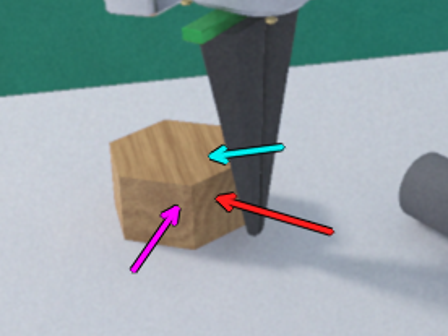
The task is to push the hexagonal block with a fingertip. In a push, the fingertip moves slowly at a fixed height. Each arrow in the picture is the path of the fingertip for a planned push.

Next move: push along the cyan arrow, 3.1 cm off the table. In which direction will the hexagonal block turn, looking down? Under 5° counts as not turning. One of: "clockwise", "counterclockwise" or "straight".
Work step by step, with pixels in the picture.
The push goes from (281, 147) to (212, 156).
In the picture, it goes mostly left.
The center of mass is at (179, 182). Projected to the push's height, it's at (178, 160).
The push's line passes through the center of mass.
Pushing left, through the center of mass, slides it with almost no turn.
Answer: straight
